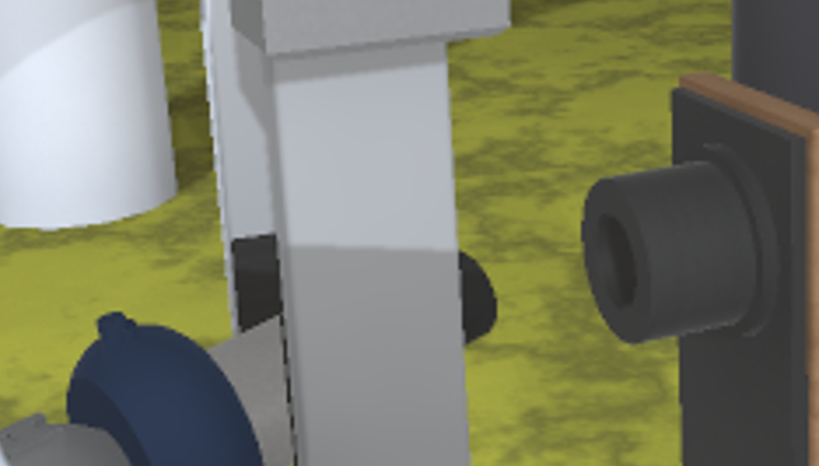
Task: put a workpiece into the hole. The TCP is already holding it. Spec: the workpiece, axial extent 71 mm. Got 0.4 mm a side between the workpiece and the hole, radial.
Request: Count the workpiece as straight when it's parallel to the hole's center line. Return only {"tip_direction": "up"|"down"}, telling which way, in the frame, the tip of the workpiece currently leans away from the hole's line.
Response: {"tip_direction": "up"}
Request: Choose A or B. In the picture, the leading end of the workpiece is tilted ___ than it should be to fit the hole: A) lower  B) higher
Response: B
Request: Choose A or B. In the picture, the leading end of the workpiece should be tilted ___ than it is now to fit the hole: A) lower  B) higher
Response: A
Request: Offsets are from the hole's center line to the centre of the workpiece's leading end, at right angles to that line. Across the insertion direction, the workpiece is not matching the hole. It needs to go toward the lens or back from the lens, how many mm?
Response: Back from the lens, 3.8 mm.
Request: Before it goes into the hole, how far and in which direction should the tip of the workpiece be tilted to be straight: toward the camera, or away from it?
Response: 15° toward the camera
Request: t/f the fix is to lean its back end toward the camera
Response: false
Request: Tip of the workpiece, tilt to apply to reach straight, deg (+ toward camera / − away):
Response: 15°
